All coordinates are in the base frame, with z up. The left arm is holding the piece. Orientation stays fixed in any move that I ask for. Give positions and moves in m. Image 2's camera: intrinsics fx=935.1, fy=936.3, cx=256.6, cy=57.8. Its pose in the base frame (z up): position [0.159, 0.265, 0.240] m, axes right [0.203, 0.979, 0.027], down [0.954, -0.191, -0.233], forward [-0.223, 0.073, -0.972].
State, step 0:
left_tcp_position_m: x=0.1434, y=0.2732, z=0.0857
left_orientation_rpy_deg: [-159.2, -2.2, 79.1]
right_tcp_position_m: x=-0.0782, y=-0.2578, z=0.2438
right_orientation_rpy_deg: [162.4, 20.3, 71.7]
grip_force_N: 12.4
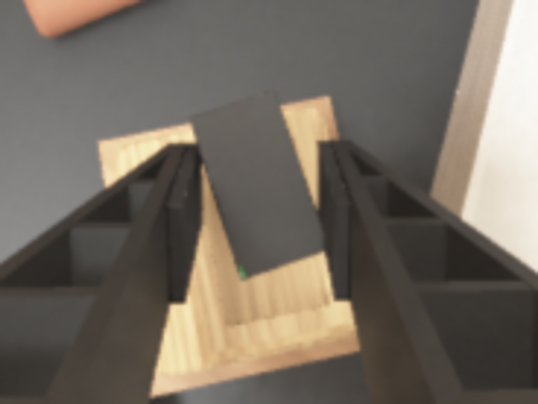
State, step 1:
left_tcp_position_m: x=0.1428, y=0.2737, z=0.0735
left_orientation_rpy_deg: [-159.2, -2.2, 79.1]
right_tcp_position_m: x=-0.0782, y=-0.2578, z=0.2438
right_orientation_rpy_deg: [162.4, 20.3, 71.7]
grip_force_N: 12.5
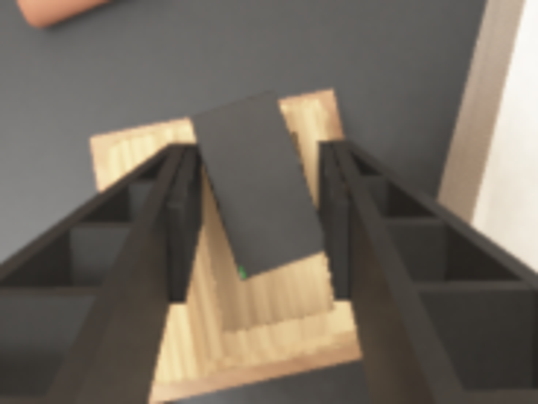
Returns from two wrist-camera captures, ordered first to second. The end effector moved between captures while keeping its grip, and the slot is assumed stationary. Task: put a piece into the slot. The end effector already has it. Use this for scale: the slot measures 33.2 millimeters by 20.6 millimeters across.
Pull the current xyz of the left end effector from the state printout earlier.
x=0.1428, y=0.2737, z=0.0735
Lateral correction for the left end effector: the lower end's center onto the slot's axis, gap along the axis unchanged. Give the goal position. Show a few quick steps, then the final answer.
Now at x=0.1428, y=0.2737, z=0.0735
Move by x=0.0065, y=-0.0003, z=0.0000
x: 0.1428 + 0.0065 = 0.1493
y: 0.2737 - 0.0003 = 0.2734
z: 0.0735 + 0.0000 = 0.0735
=> x=0.1493, y=0.2734, z=0.0735
